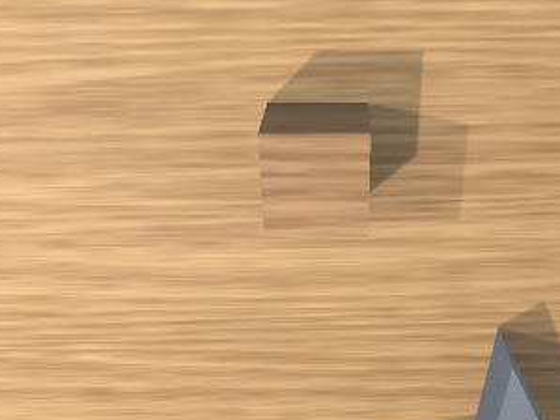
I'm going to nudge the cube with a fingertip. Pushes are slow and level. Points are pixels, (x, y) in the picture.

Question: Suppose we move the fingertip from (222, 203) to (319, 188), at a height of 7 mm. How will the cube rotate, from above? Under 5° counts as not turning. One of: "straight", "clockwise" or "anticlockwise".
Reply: anticlockwise
